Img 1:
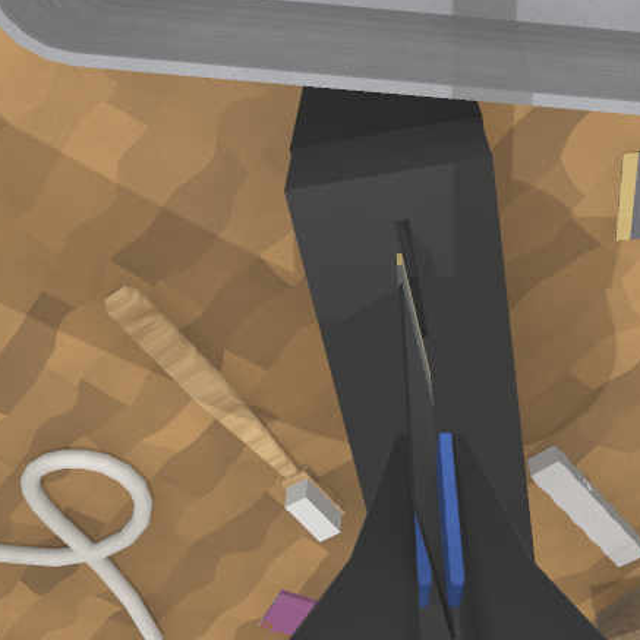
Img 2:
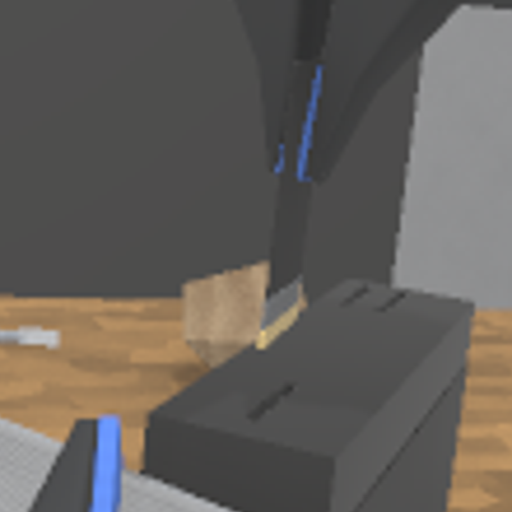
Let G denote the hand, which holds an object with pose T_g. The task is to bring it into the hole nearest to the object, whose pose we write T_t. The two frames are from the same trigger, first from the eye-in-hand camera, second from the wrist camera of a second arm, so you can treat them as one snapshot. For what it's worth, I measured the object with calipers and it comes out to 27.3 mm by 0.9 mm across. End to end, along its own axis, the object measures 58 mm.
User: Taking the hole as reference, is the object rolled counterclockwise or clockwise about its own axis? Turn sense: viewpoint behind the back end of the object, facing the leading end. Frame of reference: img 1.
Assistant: Counterclockwise
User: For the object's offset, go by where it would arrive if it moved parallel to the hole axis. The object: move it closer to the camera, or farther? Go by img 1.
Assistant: Farther
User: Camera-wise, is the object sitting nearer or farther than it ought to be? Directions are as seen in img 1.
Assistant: nearer
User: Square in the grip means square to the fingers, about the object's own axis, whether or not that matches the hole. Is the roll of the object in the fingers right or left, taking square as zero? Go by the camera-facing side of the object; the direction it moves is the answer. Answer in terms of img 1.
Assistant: Left
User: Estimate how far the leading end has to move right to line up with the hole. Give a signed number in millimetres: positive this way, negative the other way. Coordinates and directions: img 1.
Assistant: 0.3
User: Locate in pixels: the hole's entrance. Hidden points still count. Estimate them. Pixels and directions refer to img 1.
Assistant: (412, 282)
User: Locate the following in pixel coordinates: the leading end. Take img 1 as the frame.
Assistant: (414, 315)
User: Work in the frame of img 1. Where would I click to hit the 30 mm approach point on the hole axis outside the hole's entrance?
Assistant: (420, 373)
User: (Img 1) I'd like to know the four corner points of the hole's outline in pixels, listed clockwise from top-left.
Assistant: (395, 221), (407, 220), (427, 337), (417, 339)
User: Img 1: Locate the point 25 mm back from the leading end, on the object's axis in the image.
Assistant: (421, 402)
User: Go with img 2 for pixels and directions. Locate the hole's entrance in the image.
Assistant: (272, 400)
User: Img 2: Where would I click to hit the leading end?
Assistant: (278, 333)
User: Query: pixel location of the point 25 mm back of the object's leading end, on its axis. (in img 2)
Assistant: (292, 218)
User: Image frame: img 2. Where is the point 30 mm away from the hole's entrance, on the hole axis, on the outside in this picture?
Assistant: (289, 265)
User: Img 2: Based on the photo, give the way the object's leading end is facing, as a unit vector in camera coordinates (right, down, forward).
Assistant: [-0.11, 0.98, 0.16]
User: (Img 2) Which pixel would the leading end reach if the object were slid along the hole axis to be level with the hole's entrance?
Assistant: (269, 403)
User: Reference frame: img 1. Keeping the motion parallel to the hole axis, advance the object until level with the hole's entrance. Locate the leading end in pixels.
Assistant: (410, 272)
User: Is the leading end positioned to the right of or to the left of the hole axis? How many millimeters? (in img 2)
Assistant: Left, 0.6 mm
